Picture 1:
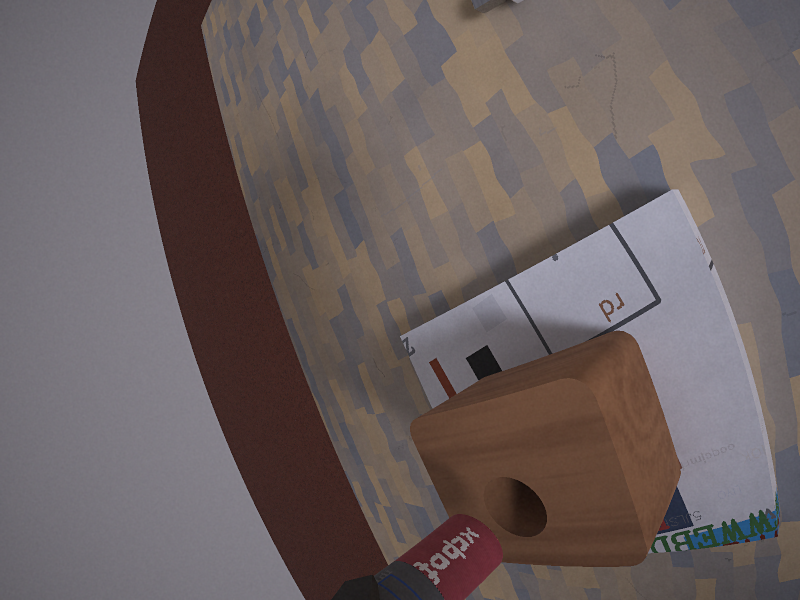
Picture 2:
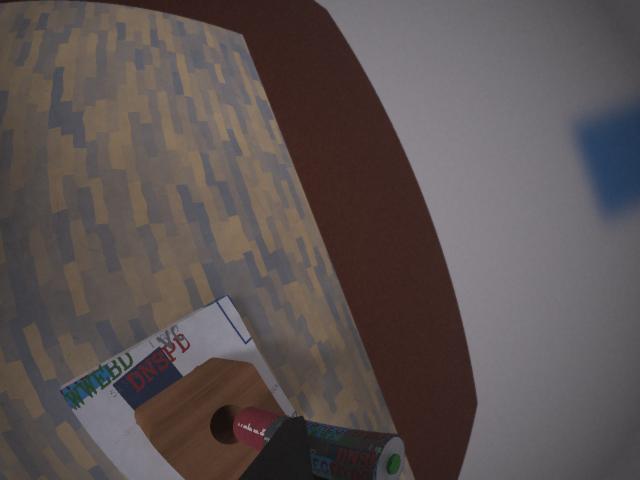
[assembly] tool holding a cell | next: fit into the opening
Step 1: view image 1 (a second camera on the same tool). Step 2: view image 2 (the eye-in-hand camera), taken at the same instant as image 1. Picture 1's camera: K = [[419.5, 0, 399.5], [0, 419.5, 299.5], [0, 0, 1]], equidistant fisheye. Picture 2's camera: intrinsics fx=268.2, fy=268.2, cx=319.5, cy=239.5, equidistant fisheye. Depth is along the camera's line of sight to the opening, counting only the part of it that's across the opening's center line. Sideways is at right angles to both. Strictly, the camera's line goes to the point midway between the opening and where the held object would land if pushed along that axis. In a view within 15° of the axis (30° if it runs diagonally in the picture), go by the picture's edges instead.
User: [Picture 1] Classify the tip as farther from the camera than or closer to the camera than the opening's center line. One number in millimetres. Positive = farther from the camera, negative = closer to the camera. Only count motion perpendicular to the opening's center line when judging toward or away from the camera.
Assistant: 3.8

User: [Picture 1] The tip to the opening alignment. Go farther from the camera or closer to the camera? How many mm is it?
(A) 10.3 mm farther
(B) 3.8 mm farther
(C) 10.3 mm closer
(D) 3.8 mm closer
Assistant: D

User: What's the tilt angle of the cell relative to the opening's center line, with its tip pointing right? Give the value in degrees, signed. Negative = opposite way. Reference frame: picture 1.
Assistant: 0

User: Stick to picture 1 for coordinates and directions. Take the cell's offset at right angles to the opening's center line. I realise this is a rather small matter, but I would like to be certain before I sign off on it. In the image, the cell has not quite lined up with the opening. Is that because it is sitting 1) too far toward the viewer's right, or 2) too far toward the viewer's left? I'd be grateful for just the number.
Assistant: 2
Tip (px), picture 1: (474,541)
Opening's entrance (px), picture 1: (514,508)
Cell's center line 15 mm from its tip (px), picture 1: (435,575)
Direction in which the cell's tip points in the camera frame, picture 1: [0.71, -0.23, 0.67]
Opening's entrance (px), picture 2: (229,424)
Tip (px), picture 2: (251,425)
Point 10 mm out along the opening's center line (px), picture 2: (241,430)
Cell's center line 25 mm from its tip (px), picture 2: (290,440)
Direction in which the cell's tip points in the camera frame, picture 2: [-0.75, 0.28, 0.61]
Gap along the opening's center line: 14.1 mm
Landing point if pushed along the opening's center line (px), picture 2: (234,418)
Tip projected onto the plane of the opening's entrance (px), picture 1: (505,511)
